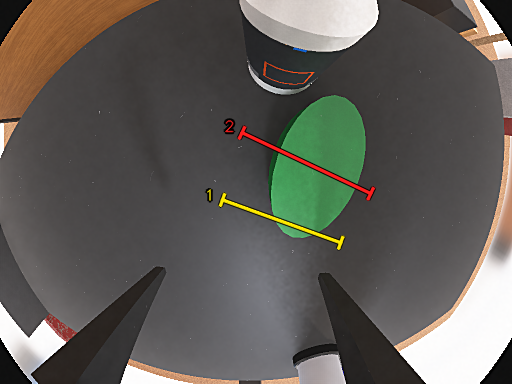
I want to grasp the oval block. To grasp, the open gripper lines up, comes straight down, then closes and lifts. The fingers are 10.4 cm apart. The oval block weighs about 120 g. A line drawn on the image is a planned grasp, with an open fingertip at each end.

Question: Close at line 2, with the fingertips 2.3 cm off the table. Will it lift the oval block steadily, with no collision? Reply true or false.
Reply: true
